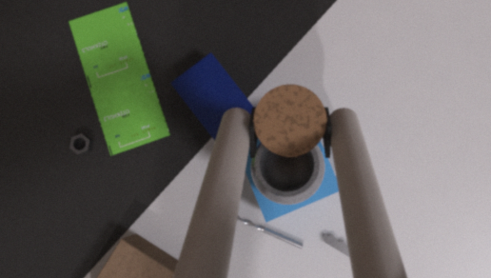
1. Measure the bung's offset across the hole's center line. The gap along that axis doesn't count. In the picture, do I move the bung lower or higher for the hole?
Move it lower in the picture.
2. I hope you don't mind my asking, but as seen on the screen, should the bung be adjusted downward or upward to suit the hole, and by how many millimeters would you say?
Downward, 12.5 mm
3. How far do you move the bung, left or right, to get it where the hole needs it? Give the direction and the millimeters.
1.2 mm left
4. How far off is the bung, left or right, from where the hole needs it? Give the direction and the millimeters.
1.2 mm right
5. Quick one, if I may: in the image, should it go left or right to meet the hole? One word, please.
left
